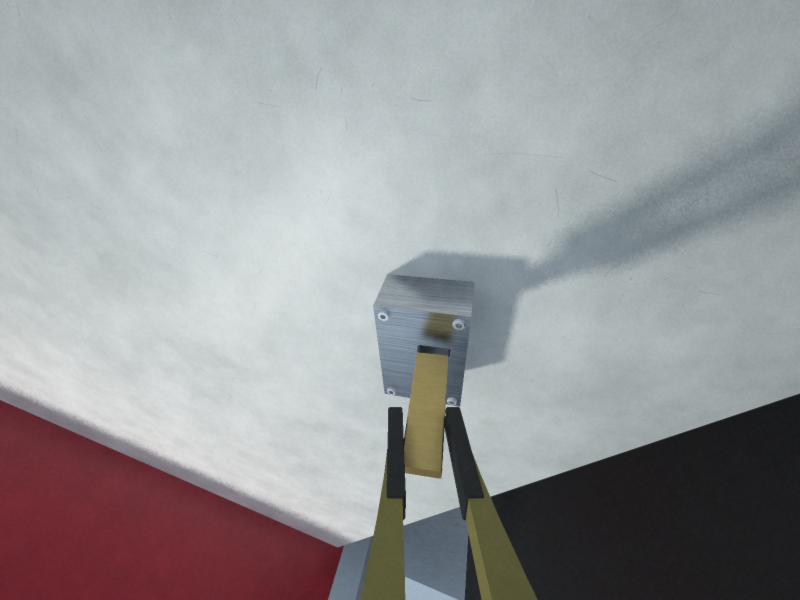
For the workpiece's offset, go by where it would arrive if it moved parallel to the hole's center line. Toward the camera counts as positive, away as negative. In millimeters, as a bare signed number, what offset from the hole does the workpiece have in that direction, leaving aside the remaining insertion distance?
4
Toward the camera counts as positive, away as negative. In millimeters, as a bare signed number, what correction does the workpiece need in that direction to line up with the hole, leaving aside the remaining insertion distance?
-4
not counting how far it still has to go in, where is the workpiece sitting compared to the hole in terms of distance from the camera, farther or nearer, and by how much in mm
nearer, 4 mm
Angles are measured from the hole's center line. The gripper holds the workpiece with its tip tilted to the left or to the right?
The tip is tilted to the left.
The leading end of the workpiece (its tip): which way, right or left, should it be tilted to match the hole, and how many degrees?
Right, 4.1°
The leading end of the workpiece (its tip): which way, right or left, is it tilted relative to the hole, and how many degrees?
Left, 4.1°
